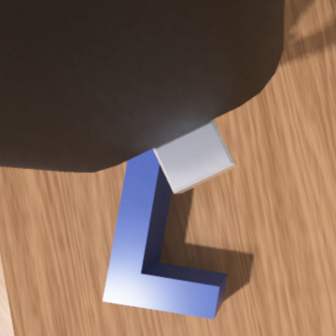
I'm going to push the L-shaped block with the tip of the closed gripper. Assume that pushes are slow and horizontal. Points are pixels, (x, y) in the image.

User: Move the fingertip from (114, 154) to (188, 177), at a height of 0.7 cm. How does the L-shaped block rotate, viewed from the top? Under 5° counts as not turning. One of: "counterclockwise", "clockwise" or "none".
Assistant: clockwise
